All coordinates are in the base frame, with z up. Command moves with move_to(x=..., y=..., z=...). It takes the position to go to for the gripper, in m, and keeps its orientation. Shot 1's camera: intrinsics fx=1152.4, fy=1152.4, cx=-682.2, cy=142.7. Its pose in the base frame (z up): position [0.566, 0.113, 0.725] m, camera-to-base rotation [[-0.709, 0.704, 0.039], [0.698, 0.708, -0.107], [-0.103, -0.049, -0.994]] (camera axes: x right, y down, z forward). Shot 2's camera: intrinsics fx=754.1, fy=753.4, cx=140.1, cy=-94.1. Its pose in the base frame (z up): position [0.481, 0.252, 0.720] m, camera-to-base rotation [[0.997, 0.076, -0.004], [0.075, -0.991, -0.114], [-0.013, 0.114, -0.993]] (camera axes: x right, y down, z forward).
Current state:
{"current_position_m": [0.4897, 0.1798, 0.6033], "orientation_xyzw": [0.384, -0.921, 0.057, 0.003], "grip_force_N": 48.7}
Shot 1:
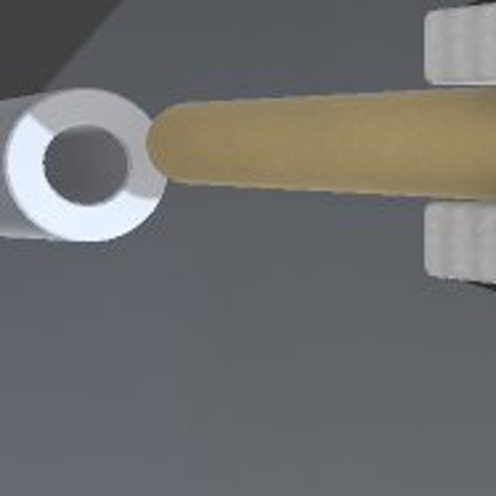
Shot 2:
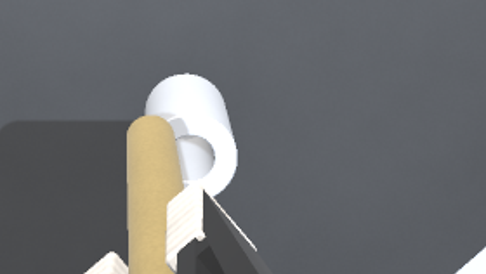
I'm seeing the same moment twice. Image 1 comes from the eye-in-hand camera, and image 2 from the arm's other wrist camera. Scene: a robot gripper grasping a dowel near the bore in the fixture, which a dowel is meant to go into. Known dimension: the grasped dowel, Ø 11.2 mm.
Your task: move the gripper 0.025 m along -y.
move_to(x=0.4897, y=0.1548, z=0.6033)
